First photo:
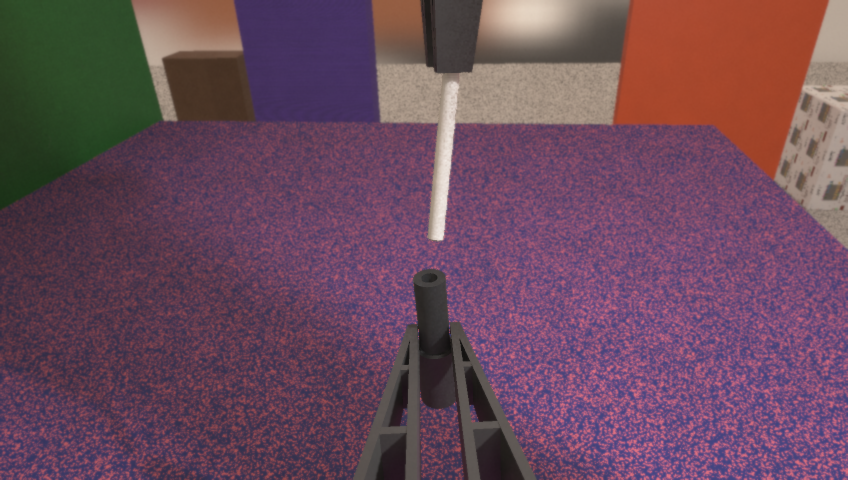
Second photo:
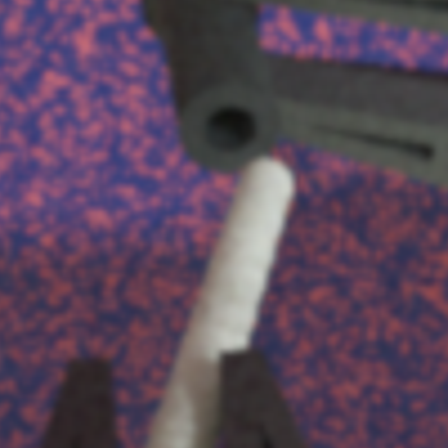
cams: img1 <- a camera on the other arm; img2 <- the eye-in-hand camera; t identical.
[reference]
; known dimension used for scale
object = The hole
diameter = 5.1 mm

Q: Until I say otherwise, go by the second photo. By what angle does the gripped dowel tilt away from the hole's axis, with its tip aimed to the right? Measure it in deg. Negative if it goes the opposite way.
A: 11
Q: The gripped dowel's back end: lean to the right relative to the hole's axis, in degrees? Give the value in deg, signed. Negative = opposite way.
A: -11
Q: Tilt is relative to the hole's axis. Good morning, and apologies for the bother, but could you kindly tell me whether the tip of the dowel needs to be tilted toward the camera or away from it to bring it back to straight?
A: Toward
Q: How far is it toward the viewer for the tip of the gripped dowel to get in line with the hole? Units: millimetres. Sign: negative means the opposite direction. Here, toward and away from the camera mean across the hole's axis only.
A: -2.1
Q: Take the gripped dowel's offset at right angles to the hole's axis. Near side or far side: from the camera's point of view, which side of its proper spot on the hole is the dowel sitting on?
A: Near side
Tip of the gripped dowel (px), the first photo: (435, 239)
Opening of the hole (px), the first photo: (429, 277)
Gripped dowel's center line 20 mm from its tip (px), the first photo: (441, 169)
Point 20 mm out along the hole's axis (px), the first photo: (424, 218)
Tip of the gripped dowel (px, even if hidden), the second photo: (266, 182)
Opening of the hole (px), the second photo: (230, 129)
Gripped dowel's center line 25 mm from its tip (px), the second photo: (231, 289)
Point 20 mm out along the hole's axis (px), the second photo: (255, 245)
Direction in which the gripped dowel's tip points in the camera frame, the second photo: [0.14, -0.25, 0.96]
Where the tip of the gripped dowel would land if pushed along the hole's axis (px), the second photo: (248, 105)
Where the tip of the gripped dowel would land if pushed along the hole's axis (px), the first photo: (438, 279)
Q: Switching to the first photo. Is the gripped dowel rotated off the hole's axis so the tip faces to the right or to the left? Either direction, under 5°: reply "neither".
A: Left
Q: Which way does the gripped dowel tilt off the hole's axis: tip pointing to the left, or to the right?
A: Left
